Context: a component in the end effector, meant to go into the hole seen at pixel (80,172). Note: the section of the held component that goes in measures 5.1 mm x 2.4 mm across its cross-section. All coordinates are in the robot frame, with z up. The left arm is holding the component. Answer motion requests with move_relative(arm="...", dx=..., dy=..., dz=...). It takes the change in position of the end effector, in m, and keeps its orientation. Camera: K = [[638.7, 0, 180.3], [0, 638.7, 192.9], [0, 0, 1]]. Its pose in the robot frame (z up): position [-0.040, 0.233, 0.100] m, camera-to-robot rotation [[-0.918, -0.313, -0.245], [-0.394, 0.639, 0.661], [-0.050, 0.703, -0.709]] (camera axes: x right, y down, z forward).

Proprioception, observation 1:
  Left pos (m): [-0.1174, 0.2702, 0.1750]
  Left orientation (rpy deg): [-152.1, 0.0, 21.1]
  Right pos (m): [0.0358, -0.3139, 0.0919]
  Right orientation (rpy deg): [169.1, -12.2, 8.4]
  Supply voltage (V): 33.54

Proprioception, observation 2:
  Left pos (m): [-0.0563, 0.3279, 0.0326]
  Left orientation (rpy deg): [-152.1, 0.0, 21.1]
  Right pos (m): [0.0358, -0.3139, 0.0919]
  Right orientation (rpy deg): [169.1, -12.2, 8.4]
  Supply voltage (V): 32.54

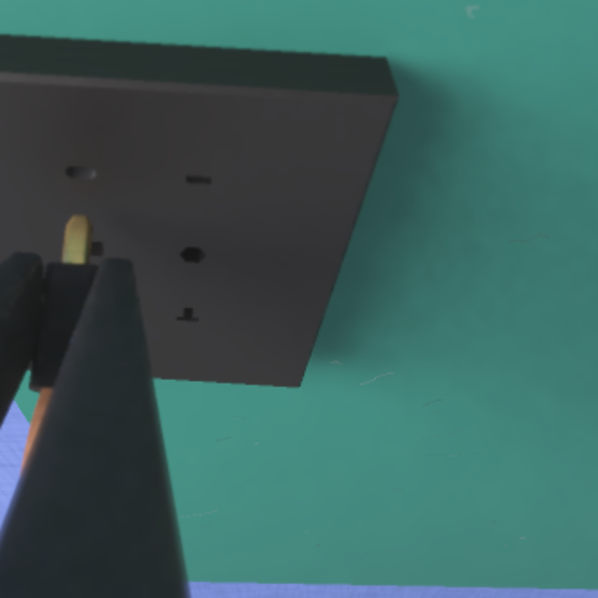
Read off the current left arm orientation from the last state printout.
[-152.1, 0.0, 21.1]
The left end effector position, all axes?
[-0.0563, 0.3279, 0.0326]
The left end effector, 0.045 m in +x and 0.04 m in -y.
move_relative(arm="left", dx=0.0450, dy=-0.0400, dz=0.0000)
